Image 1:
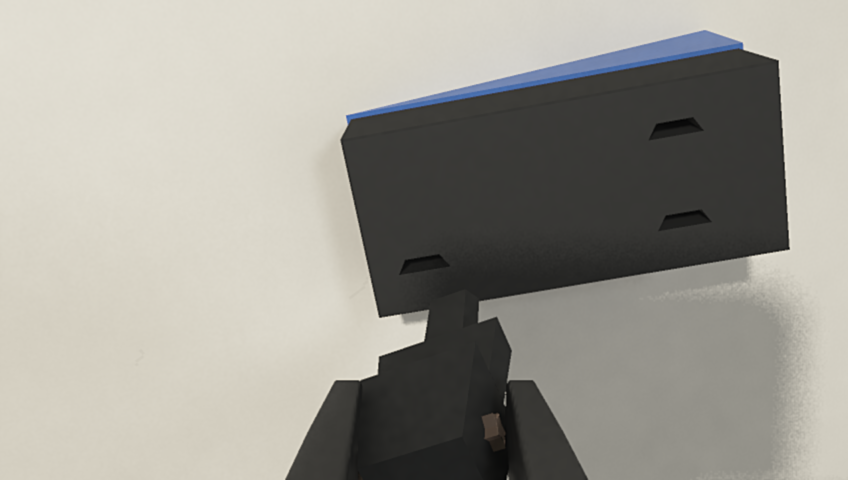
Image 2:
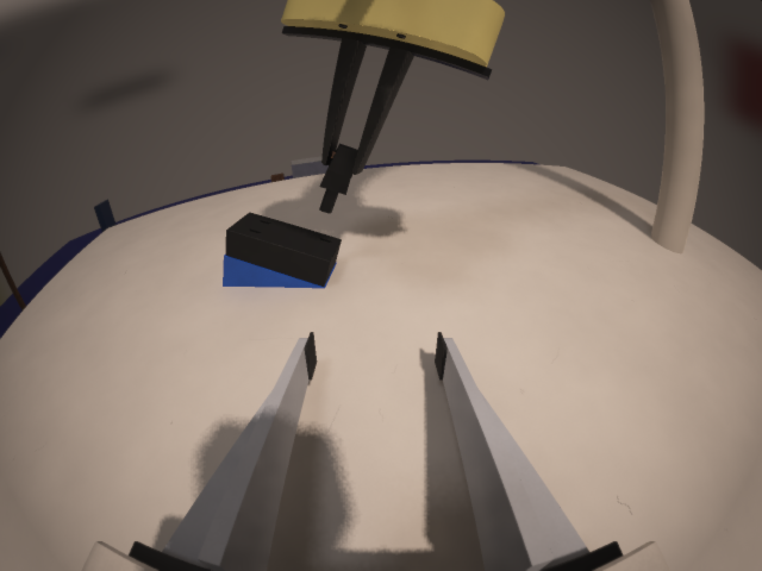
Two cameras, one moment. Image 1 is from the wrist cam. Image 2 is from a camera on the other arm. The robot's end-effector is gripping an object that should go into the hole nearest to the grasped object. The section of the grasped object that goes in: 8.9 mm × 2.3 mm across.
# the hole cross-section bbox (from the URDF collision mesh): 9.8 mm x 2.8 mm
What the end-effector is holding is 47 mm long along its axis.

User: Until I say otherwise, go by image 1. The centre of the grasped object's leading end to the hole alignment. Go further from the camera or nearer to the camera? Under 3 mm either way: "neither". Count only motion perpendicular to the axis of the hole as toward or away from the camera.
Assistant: neither
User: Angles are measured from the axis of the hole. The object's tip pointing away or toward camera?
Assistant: toward
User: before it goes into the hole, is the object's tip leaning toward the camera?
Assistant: yes
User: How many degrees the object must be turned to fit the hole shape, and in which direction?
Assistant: 12.6° clockwise
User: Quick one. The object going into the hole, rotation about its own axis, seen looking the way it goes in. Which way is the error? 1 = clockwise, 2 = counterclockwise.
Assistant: 2
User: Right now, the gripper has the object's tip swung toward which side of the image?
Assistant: Right
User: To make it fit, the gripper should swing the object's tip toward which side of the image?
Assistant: Left
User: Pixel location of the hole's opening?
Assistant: (423, 263)
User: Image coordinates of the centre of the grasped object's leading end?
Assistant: (450, 300)
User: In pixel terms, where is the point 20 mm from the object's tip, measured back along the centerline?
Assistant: (443, 365)
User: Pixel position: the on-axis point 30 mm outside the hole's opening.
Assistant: (420, 330)
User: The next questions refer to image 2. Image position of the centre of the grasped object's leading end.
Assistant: (325, 211)
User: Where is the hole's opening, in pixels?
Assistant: (325, 240)
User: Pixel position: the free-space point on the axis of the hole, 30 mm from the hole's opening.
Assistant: (335, 202)
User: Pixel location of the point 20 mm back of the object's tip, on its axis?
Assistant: (334, 185)
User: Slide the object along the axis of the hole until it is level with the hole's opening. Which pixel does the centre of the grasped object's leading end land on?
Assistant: (318, 238)
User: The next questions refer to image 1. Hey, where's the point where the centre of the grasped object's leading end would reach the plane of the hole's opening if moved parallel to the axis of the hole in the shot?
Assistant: (449, 257)
